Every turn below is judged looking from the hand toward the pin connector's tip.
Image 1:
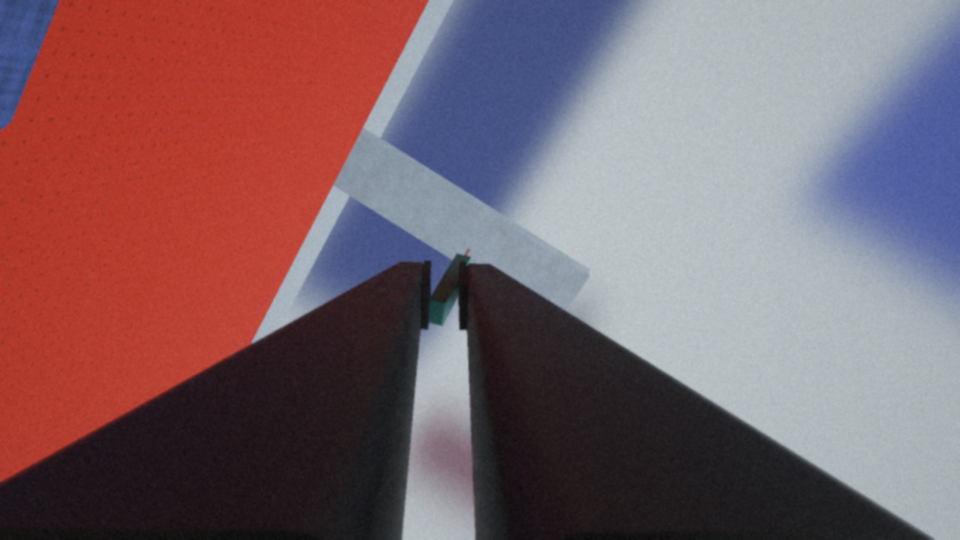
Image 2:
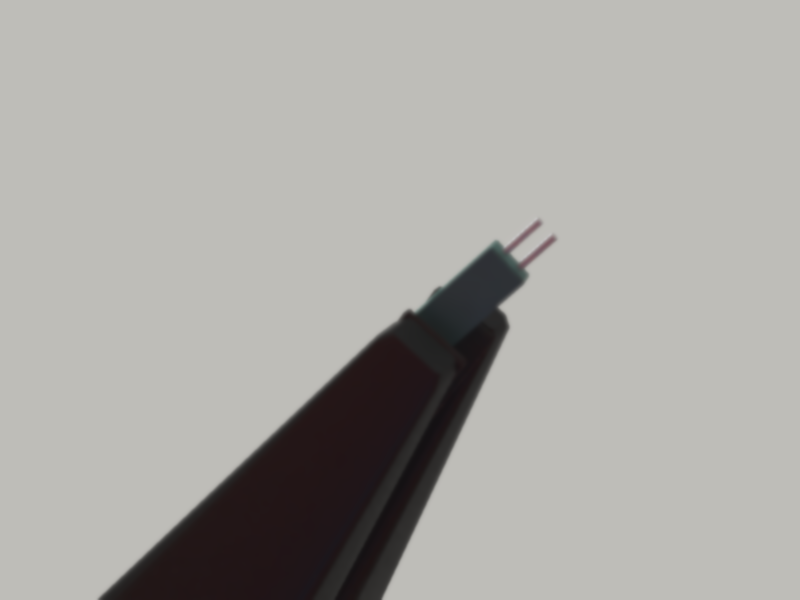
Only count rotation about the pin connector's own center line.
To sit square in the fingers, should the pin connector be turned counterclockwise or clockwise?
counterclockwise
